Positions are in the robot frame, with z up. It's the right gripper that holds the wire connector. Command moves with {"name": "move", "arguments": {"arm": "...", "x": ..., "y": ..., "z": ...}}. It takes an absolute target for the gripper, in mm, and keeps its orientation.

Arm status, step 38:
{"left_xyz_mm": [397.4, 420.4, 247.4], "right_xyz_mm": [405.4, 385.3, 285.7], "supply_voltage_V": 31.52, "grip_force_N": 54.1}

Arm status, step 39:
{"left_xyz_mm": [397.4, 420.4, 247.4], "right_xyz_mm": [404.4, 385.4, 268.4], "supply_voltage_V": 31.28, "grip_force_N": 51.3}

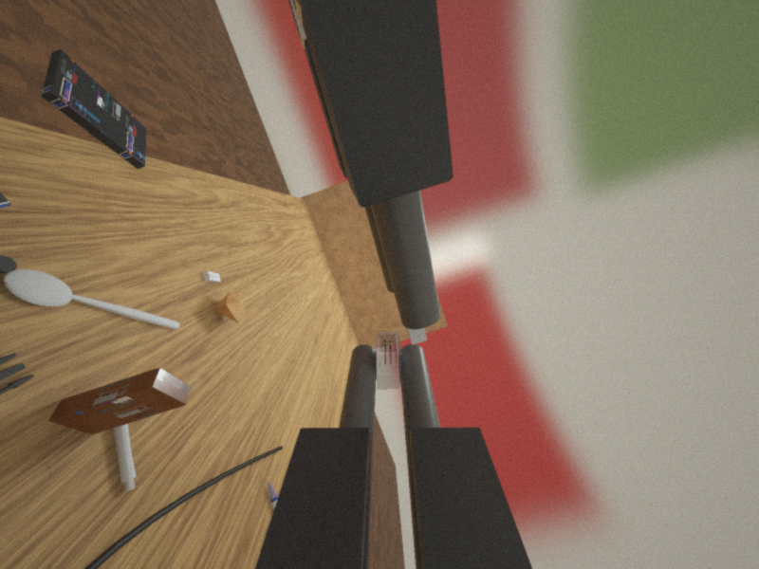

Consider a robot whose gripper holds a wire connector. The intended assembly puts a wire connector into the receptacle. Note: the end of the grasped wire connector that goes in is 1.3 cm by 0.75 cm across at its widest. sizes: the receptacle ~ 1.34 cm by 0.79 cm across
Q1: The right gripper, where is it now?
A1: [404.4, 385.4, 268.4]
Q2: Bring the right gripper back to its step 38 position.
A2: {"name": "move", "arguments": {"arm": "right", "x": 405.4, "y": 385.3, "z": 285.7}}
